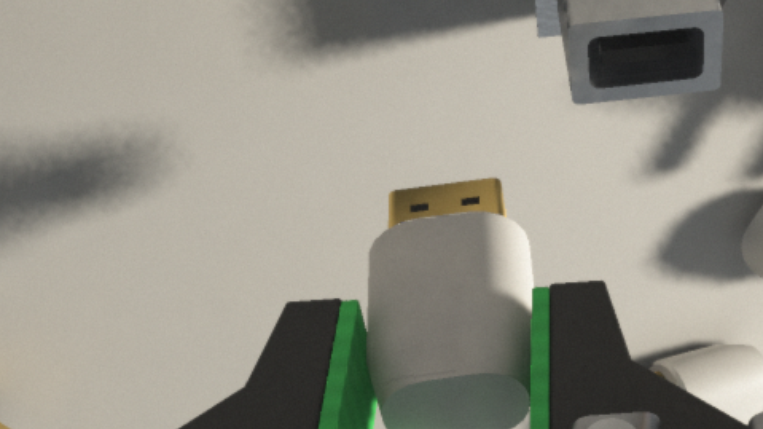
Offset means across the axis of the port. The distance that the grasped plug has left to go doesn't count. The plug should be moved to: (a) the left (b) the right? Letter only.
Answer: b
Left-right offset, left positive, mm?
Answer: 23 mm
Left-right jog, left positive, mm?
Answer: -23 mm
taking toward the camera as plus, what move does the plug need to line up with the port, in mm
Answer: +10 mm
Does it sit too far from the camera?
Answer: Yes.
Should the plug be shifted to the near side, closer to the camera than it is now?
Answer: Yes
